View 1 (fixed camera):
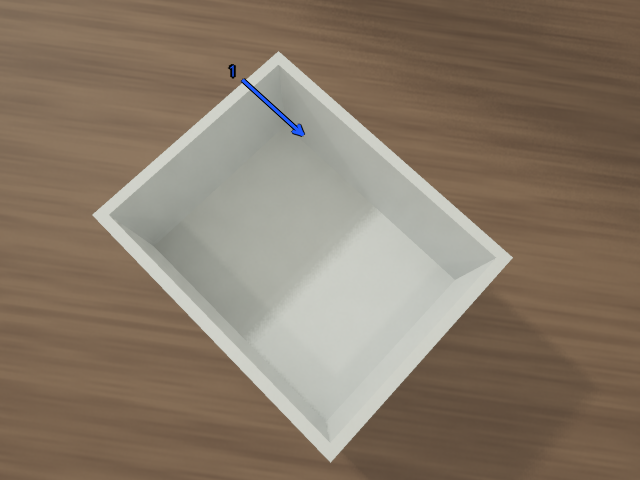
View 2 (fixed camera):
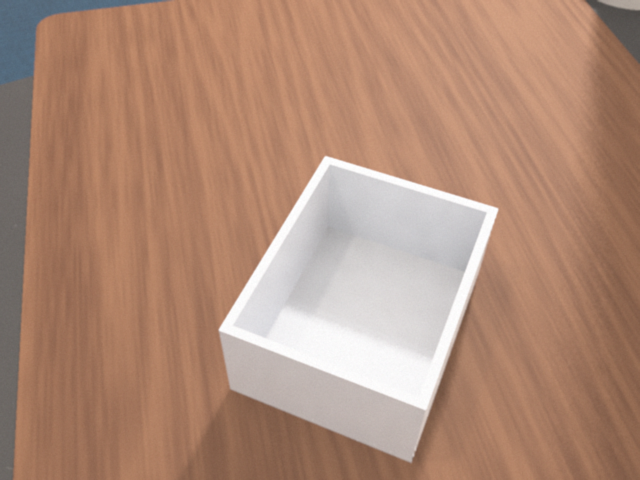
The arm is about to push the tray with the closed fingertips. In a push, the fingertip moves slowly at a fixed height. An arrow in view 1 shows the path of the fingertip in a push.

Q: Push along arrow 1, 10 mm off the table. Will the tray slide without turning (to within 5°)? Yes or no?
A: No
